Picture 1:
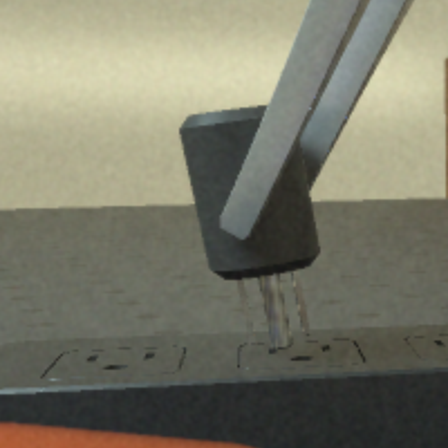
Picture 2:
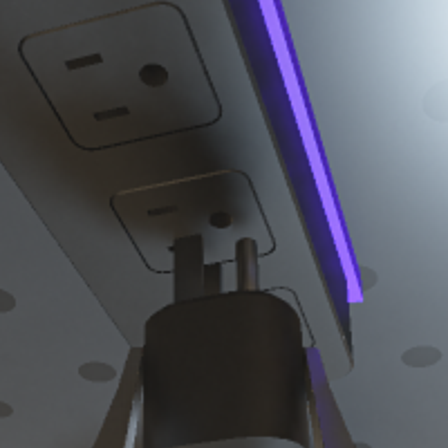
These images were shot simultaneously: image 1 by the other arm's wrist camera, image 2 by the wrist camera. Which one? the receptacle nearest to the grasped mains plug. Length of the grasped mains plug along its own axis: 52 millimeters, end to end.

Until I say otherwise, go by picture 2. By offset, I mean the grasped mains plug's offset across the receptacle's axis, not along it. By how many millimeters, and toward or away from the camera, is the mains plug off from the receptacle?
2.7 mm away from the camera.
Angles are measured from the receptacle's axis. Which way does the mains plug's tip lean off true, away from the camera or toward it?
Toward
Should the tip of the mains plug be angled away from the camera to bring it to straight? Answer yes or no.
yes
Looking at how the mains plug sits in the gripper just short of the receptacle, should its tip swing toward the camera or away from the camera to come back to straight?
Its tip should swing 7° away from the camera.
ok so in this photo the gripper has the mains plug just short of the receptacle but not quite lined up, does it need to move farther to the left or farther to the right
farther to the left
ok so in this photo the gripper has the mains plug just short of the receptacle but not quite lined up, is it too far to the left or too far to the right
too far to the right
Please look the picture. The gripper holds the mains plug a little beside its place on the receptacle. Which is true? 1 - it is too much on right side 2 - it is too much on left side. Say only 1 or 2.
1
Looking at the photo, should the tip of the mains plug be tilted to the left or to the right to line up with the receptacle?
To the right.
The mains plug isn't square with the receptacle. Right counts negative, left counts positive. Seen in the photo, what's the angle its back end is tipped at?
-3°
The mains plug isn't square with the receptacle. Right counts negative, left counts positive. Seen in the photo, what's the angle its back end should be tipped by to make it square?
3°
